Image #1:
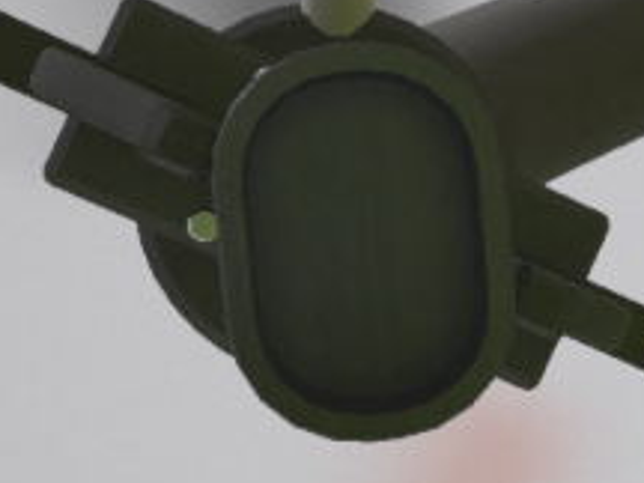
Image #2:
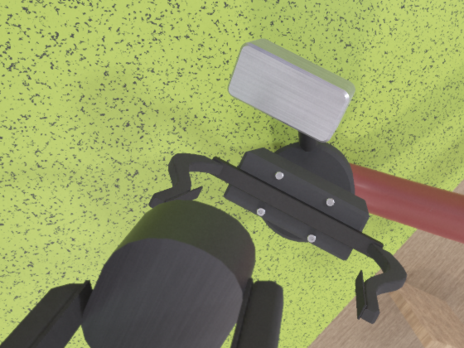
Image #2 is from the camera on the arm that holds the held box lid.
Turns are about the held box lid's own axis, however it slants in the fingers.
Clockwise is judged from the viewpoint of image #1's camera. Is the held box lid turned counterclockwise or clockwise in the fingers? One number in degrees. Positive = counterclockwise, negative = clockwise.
30

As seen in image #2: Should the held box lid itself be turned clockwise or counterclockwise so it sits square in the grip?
counterclockwise

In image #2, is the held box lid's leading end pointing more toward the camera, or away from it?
away

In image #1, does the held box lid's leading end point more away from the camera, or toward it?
toward

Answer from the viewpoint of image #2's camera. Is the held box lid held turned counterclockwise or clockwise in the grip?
clockwise
